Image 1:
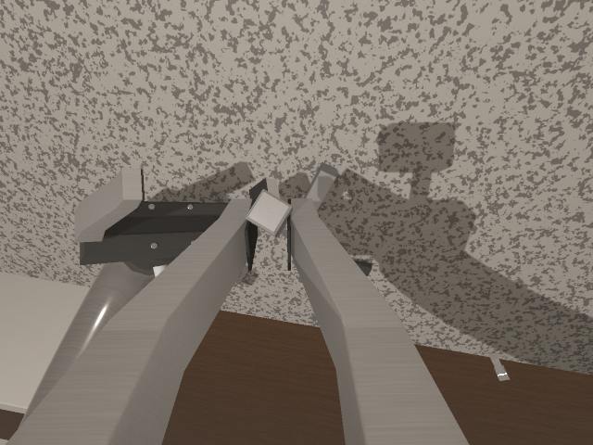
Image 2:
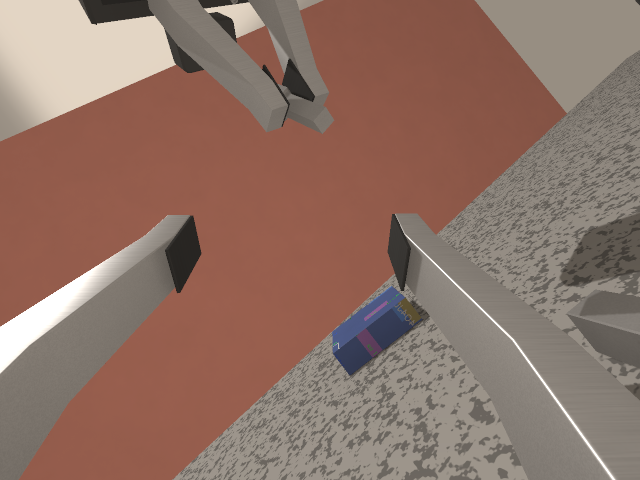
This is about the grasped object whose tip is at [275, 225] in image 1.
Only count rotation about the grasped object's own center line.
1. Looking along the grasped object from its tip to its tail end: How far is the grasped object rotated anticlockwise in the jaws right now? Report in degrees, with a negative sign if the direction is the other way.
31
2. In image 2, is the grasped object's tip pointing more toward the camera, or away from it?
Toward
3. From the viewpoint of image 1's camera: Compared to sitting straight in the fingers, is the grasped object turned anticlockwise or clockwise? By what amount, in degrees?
Clockwise, 31°
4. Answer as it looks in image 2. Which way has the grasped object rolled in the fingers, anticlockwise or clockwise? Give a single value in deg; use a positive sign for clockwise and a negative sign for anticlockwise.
-31
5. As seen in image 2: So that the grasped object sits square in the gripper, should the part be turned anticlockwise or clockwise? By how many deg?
Clockwise, 31°
